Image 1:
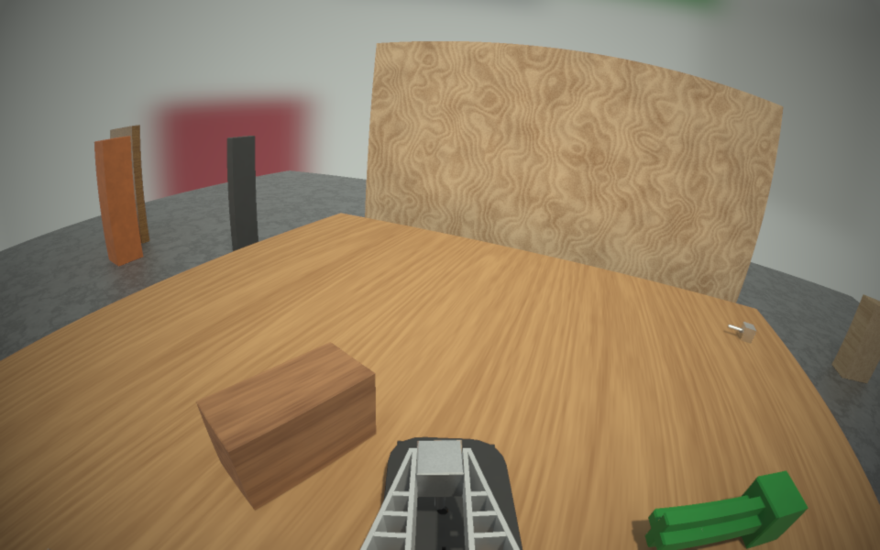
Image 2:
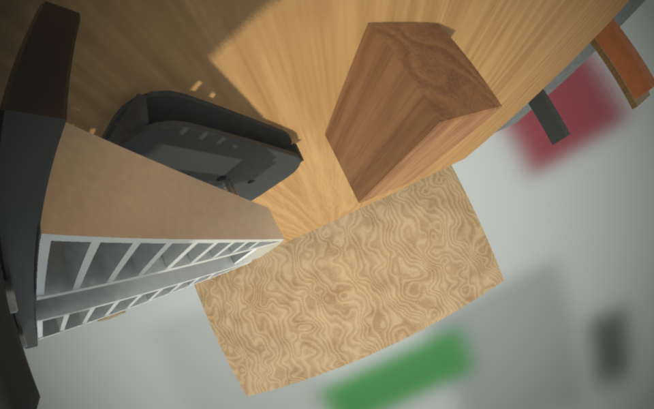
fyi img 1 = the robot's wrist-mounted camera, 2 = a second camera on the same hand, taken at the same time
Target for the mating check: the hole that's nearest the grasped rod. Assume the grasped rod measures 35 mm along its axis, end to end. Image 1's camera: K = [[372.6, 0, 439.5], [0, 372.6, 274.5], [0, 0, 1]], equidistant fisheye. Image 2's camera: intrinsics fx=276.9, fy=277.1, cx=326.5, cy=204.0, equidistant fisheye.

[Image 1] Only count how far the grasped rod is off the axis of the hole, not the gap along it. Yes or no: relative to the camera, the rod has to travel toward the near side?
Yes

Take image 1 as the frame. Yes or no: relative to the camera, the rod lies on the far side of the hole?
Yes

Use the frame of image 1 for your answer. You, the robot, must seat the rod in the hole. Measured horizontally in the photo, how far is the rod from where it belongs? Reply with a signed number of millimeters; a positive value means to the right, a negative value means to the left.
-1 mm

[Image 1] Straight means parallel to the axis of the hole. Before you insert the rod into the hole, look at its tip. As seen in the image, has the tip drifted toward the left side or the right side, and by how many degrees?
The right side, 5 degrees
